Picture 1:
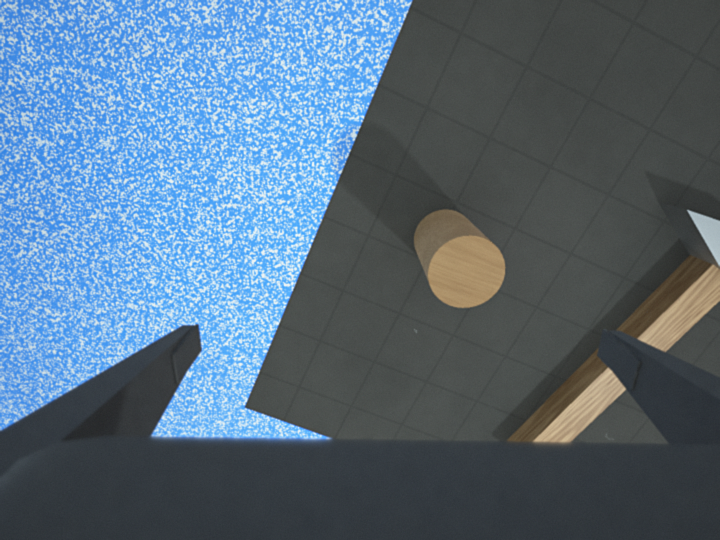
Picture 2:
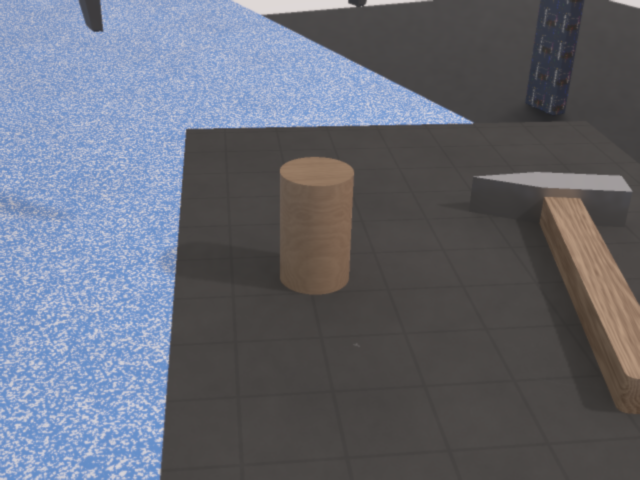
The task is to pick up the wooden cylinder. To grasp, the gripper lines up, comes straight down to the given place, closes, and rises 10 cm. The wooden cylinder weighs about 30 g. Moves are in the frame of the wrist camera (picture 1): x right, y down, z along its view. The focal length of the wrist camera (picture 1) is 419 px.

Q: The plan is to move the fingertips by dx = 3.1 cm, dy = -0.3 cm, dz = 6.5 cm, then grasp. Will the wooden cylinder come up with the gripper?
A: No.

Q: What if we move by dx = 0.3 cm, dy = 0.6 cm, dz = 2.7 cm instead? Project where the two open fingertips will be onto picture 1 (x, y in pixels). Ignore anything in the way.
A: [239, 341] and [563, 345]

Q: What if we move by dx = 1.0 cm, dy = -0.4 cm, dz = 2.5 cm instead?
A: [258, 314] and [587, 319]
